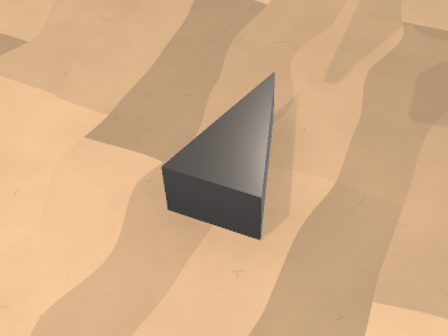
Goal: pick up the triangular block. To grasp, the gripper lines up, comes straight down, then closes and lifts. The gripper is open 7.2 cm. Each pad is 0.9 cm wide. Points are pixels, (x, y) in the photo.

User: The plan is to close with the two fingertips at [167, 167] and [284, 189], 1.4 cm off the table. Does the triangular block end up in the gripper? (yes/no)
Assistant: yes
